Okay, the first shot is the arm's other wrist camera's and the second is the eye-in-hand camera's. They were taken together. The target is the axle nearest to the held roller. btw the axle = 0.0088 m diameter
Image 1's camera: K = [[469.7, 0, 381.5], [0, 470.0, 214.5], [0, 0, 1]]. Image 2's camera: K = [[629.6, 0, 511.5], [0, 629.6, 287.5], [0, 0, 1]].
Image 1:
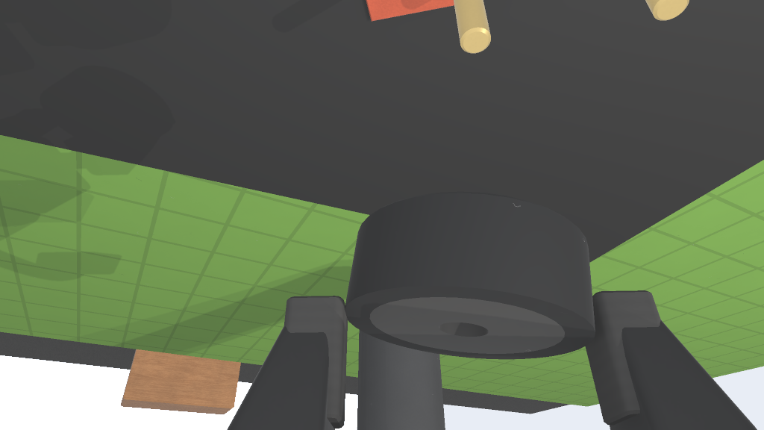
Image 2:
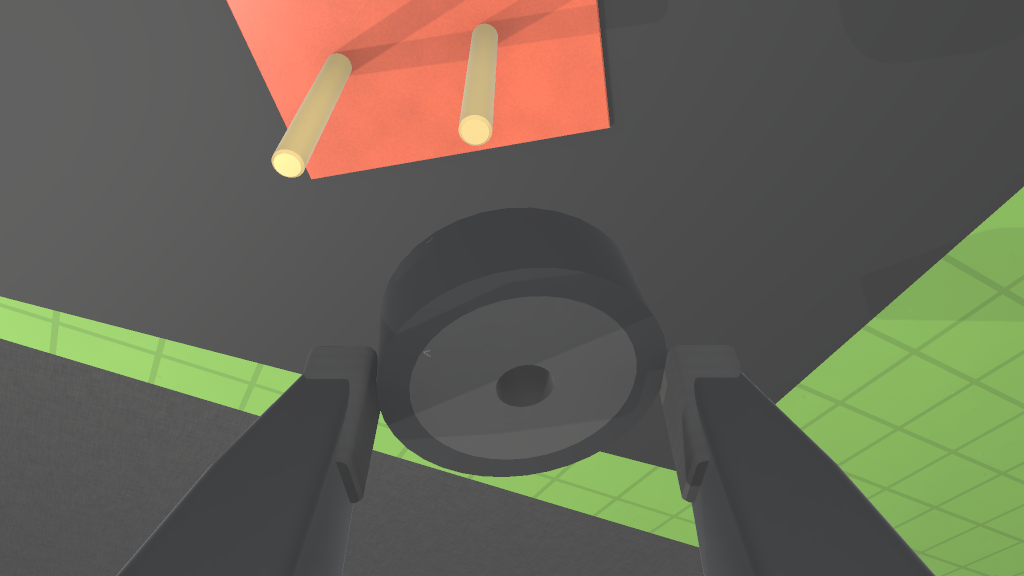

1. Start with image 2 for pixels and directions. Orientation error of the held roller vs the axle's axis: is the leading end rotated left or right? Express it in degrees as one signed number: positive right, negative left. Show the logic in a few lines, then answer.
Leading end at (510, 317)
10 mm back along its center line: (518, 355)
If it were straight, that would be at (510, 359)
The difference has a component of 8.0 px right
At about 5.96 px/mm, that's 8.0 / 5.96 = 1.3 mm
Its tail end leans asin(1.3 / 10) = 7° that way, so its leading end points left
So: -7
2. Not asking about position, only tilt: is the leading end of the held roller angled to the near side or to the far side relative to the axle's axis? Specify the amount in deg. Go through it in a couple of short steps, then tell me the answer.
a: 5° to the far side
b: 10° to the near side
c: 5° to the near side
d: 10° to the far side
Leading end at (510, 317)
10 mm back along its center line: (518, 355)
If it were straight, that would be at (510, 359)
The difference has a component of 3.5 px to the near side
At about 4.01 px/mm, that's 3.5 / 4.01 = 0.9 mm
Its tail end leans asin(0.9 / 10) = 5° that way, so its leading end points to the far side
So: a
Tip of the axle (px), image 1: (475, 42)
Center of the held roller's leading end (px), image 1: (467, 248)
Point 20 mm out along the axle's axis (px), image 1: (484, 90)
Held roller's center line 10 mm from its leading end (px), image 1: (465, 293)
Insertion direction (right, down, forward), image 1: [-0.01, -0.84, 0.54]
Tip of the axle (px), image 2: (475, 132)
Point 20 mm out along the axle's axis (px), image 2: (471, 173)
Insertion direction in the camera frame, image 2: [0.01, -0.67, 0.74]
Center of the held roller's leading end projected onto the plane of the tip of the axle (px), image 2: (512, 134)
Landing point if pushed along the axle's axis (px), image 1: (442, 41)
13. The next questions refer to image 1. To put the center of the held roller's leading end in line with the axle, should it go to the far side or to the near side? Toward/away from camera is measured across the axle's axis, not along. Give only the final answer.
Far side
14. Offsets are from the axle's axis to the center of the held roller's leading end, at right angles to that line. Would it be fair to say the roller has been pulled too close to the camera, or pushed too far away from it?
pulled
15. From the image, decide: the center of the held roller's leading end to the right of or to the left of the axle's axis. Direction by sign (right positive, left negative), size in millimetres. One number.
-9.3
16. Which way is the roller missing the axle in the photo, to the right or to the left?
It's missing it to the left.
